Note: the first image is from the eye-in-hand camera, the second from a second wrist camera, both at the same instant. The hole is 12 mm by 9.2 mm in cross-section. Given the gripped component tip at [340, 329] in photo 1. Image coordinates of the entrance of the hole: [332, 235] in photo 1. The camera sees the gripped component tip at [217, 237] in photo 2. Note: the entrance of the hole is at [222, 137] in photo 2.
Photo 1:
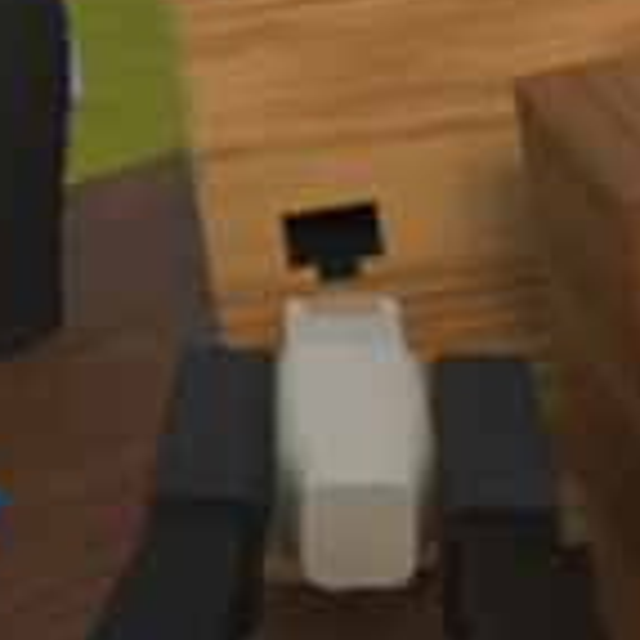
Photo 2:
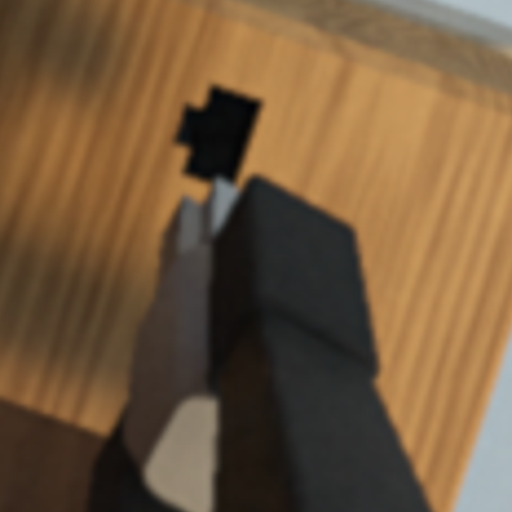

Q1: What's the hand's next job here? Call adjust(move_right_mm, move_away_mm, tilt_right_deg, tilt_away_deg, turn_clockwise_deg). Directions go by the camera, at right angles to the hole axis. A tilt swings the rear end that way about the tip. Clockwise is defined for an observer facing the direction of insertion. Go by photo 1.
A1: adjust(-1.2, 0.2, -3, 1, -10)
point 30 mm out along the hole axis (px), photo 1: [328, 367]
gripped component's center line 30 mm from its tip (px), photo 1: [356, 503]
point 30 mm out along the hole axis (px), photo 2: [220, 261]
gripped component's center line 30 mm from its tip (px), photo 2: [209, 426]
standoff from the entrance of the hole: 23 mm
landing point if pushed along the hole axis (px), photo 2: [219, 147]
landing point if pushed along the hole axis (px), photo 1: [342, 233]
